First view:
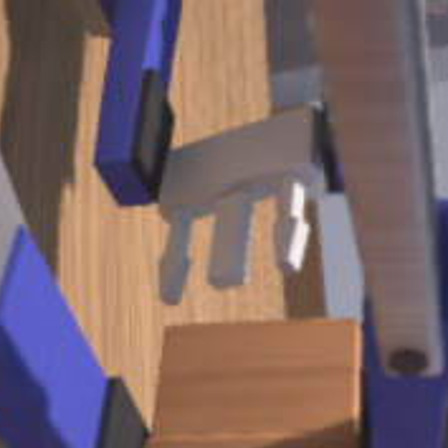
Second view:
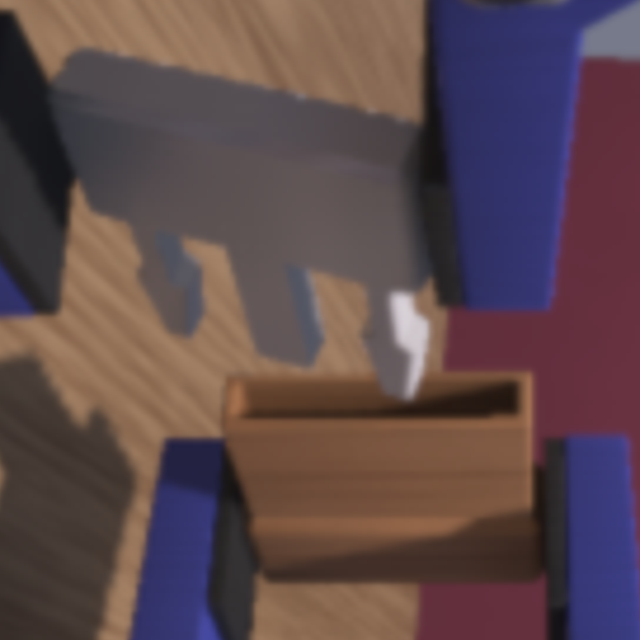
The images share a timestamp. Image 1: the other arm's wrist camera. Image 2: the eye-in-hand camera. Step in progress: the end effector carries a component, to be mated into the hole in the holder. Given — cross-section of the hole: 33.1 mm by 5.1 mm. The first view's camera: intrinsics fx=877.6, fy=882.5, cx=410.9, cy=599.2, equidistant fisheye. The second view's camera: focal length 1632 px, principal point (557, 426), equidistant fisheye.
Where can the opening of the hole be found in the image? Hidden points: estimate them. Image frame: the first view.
(263, 330)
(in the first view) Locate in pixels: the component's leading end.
(225, 283)
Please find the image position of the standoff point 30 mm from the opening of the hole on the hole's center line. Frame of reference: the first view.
(275, 207)
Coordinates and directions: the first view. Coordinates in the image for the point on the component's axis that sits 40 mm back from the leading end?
(244, 137)
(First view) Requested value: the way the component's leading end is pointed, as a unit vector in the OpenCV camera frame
[0.01, 0.96, -0.26]
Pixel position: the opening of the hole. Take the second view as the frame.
(375, 399)
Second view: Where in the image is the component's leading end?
(291, 349)
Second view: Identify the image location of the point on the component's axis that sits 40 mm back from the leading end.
(230, 110)
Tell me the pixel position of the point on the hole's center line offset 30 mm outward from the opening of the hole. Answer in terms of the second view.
(348, 244)
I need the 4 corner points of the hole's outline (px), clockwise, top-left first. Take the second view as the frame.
(234, 381), (520, 378), (520, 417), (230, 419)
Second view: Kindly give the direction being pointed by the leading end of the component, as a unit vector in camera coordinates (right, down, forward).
[0.00, 0.49, 0.87]
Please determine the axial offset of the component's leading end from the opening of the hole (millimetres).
11.0 mm
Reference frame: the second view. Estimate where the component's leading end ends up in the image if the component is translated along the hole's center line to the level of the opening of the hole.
(304, 400)
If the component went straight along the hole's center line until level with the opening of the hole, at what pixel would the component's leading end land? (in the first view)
(220, 331)
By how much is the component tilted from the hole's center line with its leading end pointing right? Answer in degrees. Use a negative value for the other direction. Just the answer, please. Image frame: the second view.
1
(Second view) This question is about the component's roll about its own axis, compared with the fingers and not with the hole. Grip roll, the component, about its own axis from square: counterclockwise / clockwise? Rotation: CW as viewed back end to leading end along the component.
Clockwise
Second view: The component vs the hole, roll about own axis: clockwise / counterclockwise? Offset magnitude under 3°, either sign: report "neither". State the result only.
Clockwise
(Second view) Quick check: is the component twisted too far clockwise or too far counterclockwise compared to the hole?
clockwise
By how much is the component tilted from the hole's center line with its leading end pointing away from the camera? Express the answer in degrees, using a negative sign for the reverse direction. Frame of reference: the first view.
0
